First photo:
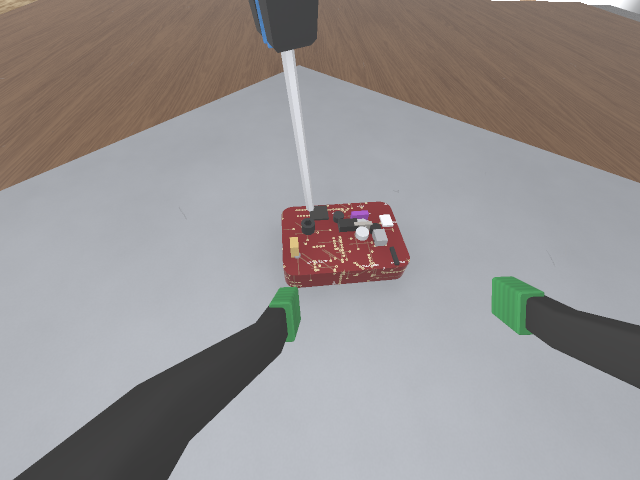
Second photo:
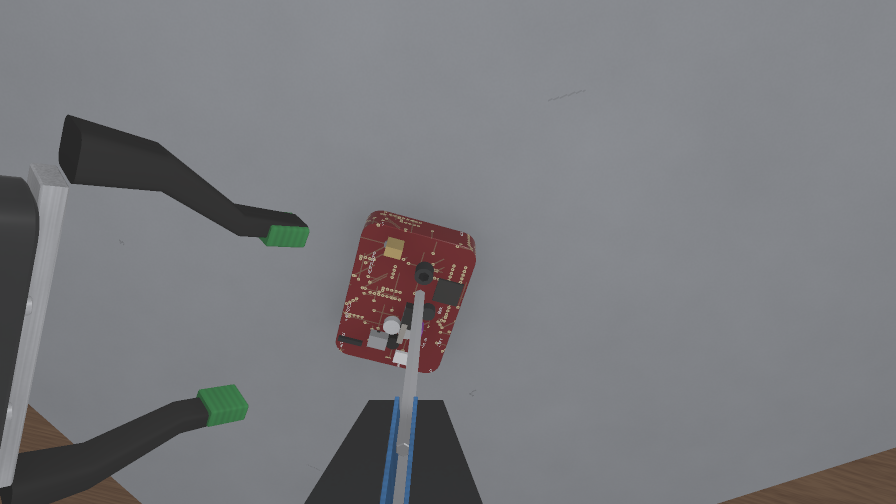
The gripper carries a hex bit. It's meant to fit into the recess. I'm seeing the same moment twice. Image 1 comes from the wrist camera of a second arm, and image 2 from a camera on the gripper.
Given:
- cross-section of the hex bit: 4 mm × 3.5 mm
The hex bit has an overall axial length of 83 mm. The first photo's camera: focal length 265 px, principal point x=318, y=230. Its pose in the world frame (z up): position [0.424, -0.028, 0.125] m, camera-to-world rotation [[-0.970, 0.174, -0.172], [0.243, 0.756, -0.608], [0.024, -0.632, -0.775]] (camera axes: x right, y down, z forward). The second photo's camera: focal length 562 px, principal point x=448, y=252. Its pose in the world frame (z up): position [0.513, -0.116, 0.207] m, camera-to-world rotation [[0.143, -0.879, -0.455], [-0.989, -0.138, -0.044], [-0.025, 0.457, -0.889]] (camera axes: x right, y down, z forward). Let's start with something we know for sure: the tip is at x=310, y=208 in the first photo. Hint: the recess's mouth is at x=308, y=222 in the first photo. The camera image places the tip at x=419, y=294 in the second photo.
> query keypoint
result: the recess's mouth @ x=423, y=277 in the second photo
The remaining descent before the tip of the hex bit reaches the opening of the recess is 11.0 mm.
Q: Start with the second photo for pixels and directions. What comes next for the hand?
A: Tilt the hex bit's back end 6° further from the camera, pivoting on its tip. Twist it 10° clockwise, as seen from its back end. Move the hex bit 0.6 mm to the right and 1.1 mm nearer to the camera. Then slide it straight in.
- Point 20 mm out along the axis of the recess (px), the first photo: x=307, y=195
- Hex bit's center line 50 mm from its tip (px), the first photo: x=296, y=110
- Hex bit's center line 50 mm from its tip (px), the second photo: x=411, y=370
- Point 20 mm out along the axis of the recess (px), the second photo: x=420, y=305
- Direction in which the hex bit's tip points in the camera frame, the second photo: [0.00, -0.37, 0.93]
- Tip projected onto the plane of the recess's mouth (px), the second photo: x=421, y=279
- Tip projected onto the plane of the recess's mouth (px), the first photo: x=310, y=223

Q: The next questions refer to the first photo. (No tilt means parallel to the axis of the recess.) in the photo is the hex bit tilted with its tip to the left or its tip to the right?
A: right

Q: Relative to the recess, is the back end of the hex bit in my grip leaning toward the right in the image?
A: No
